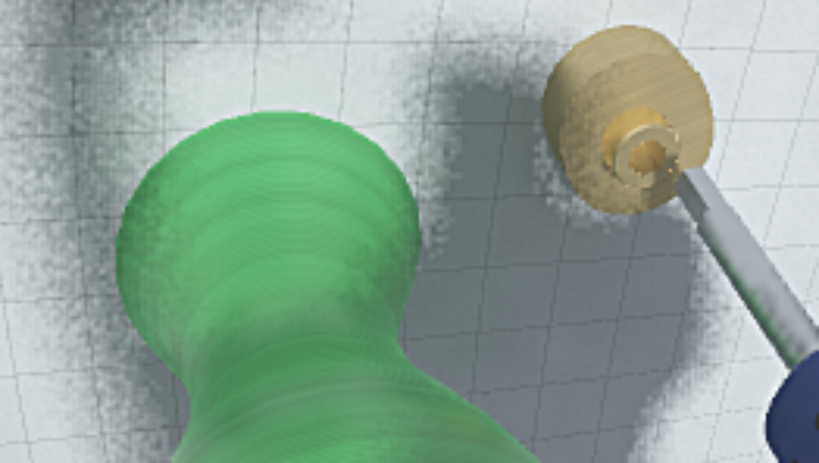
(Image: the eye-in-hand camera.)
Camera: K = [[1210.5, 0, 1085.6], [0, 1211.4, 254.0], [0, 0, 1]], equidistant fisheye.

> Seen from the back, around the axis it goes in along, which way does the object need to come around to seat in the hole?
Counterclockwise
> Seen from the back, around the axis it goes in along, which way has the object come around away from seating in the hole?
Clockwise
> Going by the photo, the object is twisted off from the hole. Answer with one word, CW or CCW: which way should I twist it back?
CCW
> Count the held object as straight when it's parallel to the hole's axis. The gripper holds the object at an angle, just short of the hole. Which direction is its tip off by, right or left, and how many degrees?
Right, 2 degrees
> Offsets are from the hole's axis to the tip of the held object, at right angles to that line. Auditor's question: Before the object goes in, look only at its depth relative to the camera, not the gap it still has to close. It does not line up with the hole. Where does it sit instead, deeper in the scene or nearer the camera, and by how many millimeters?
Deeper in the scene, 1 mm
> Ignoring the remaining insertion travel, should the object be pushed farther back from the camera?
No.
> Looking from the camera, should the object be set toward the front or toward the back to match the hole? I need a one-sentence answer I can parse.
It should be set toward the front.
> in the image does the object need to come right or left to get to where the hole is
left
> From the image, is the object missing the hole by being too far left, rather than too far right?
No
